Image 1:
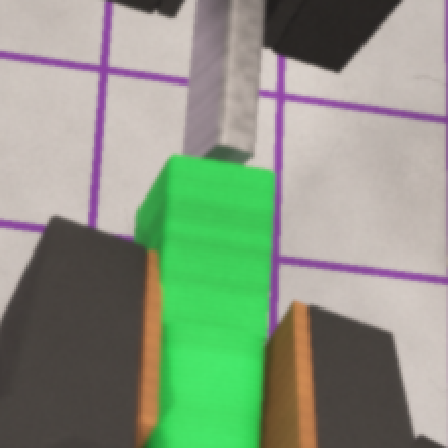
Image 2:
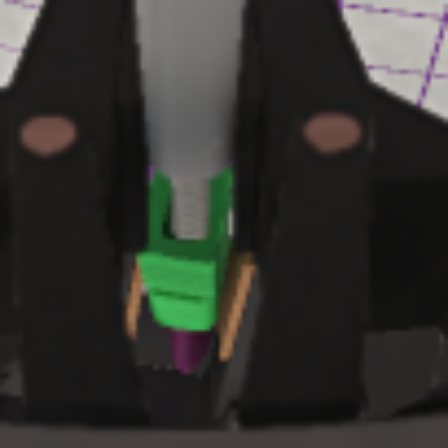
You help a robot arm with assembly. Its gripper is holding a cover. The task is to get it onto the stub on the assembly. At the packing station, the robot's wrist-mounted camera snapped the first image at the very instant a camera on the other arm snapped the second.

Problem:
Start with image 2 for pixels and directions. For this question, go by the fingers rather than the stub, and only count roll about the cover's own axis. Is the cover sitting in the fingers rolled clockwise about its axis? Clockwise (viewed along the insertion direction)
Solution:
No

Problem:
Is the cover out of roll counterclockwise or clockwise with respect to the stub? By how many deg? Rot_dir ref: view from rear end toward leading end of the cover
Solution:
Counterclockwise, 11 deg

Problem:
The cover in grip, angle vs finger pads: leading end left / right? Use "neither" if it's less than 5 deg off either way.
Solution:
Left

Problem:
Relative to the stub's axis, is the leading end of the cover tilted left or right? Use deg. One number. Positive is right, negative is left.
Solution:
-1

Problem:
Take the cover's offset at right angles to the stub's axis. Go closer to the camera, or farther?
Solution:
Closer.

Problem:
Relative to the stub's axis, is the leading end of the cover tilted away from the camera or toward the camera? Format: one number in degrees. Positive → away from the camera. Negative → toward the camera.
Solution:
-1

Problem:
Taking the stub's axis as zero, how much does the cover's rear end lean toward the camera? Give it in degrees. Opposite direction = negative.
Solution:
-1
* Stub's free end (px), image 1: (216, 165)
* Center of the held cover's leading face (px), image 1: (203, 191)
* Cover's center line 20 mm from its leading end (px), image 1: (190, 387)
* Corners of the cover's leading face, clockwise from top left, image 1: (170, 151), (277, 169), (233, 226), (134, 211)
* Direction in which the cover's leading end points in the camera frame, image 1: [0.06, -0.96, 0.29]
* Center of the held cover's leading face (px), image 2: (185, 208)
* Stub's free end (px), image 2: (190, 208)
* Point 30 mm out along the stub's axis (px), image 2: (191, 275)
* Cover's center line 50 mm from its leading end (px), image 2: (194, 304)
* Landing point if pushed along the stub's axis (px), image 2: (185, 201)
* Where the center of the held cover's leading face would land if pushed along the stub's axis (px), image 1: (205, 167)

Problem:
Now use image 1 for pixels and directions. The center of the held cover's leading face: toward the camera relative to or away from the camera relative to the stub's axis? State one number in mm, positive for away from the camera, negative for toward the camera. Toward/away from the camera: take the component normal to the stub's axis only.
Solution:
0.6

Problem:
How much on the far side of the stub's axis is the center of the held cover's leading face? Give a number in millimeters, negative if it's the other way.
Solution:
0.6
